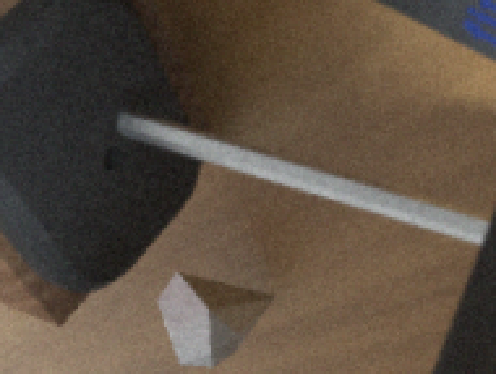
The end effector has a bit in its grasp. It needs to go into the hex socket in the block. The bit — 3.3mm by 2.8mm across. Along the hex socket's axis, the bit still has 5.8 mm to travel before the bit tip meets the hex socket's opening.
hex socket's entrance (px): (113, 158)
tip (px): (125, 122)
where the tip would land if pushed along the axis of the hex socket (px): (87, 109)

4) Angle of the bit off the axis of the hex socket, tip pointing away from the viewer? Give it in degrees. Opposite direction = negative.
2

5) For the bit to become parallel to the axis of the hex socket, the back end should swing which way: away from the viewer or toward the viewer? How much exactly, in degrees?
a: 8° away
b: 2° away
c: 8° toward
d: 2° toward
b

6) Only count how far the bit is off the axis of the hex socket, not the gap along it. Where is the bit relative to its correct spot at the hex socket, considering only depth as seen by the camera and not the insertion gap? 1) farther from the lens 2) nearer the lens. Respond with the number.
2

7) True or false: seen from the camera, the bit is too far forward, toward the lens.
True

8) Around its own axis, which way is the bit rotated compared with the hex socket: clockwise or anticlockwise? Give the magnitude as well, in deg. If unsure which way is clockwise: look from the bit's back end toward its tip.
Can't tell exactly from this view: somewhere between 13° clockwise and 21° anticlockwise. I'd look again from closer, or from another side.

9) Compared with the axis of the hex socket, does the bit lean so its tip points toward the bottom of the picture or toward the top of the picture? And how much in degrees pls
1° down
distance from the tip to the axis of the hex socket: 8.6 mm
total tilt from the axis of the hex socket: 3°
